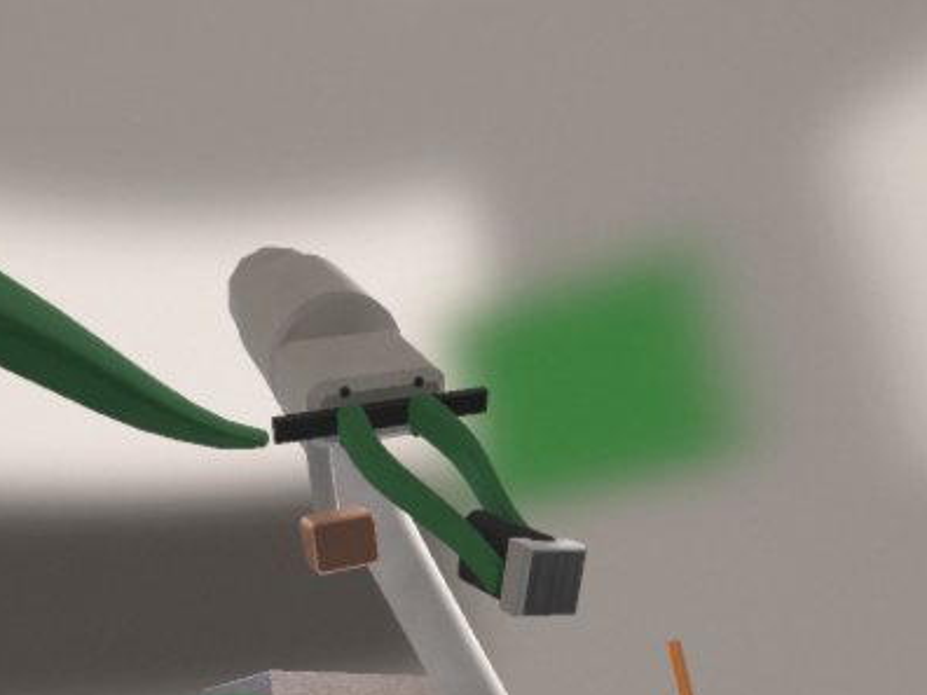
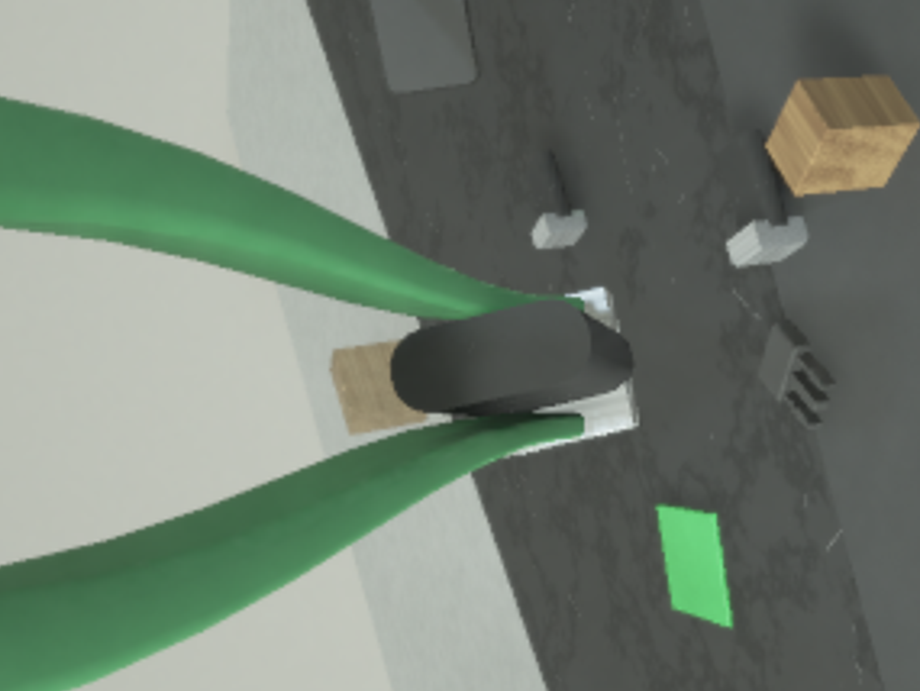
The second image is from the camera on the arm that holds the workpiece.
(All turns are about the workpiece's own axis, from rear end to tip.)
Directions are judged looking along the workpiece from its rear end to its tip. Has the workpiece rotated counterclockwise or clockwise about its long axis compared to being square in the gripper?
counterclockwise
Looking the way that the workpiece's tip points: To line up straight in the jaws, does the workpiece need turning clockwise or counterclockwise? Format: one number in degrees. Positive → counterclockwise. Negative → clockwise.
-13
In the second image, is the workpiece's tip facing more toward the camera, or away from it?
away
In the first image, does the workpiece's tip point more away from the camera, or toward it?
toward
